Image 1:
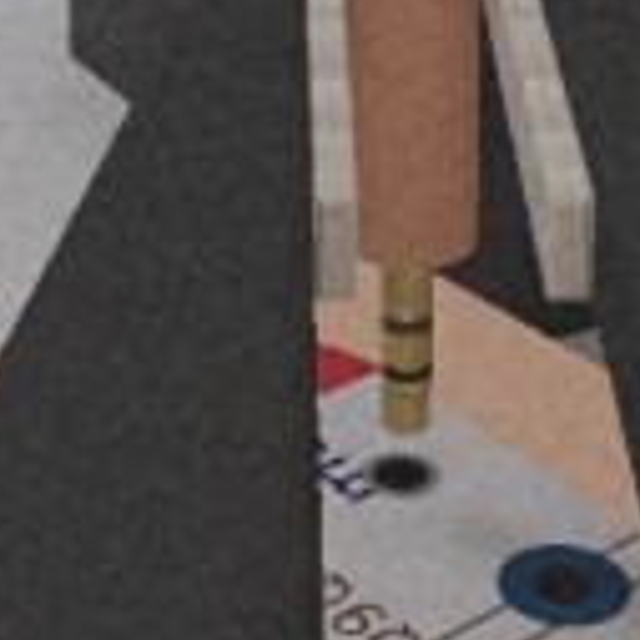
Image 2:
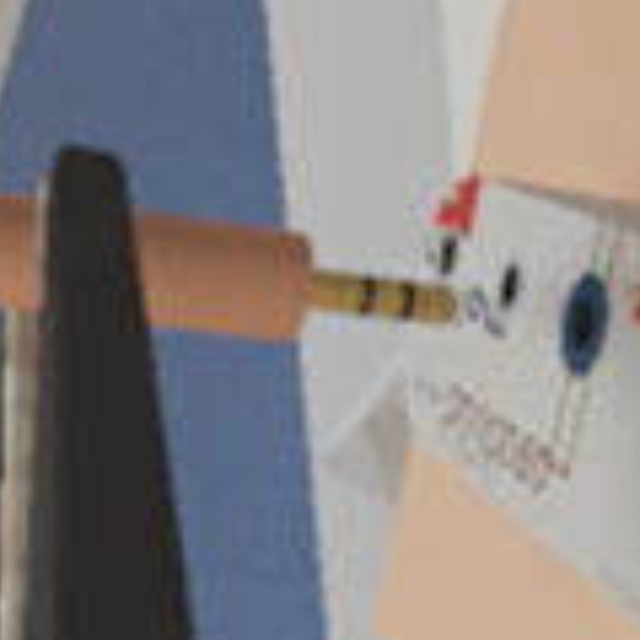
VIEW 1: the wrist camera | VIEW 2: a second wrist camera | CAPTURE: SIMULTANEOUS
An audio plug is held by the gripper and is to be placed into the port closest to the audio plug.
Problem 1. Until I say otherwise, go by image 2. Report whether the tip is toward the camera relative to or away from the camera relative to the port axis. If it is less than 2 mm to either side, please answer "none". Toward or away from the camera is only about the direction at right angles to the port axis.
toward
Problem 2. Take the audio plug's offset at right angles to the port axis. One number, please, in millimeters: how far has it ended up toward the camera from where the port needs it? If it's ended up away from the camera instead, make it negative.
+2.5 mm
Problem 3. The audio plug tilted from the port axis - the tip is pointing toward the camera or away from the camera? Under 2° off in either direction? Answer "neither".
neither
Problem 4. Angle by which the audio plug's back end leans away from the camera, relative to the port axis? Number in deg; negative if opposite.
-1
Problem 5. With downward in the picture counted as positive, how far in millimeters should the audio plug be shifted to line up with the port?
-2.4 mm
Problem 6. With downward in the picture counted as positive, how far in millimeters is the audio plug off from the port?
+2.4 mm
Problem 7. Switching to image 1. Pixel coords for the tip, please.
[405, 426]
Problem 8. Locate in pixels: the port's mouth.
[400, 475]
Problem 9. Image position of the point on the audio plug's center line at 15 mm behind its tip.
[407, 219]
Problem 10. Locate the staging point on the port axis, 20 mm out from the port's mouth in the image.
[402, 201]
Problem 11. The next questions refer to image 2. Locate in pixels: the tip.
[453, 306]
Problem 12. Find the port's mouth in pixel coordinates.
[510, 286]
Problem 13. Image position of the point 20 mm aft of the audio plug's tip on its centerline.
[226, 277]
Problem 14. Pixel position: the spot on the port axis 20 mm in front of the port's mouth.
[287, 250]
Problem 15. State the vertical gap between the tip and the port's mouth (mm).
5.7
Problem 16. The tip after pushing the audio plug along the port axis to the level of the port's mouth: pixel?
[517, 316]
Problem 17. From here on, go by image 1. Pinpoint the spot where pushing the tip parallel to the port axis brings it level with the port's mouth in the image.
[404, 504]
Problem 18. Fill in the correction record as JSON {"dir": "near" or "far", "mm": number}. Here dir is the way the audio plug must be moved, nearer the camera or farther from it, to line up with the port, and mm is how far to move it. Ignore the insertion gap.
{"dir": "far", "mm": 3.5}
